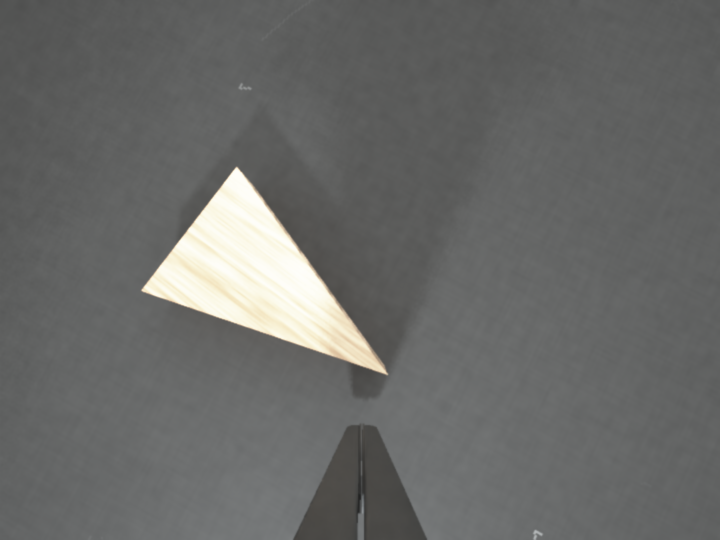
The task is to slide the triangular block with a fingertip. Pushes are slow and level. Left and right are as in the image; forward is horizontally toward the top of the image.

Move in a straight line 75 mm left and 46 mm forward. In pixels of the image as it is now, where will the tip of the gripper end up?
(139, 292)

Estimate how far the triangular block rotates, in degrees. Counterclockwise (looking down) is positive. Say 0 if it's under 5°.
0
